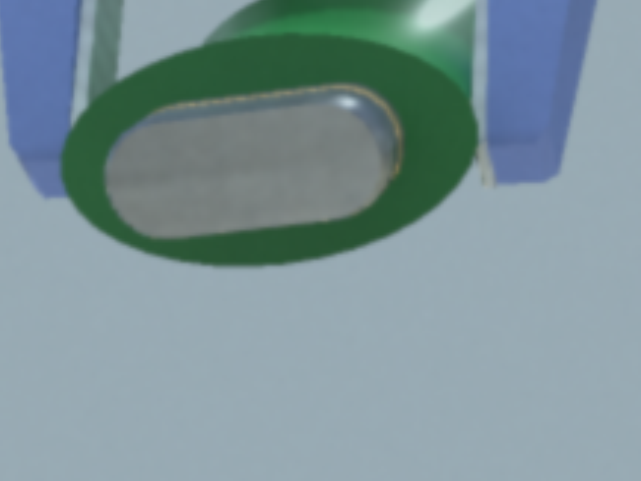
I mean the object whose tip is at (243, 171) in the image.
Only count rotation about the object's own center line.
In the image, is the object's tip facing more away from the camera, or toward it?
Toward

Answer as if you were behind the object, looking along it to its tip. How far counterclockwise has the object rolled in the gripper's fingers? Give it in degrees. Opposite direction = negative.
-5

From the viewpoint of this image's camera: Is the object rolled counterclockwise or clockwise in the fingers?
Counterclockwise
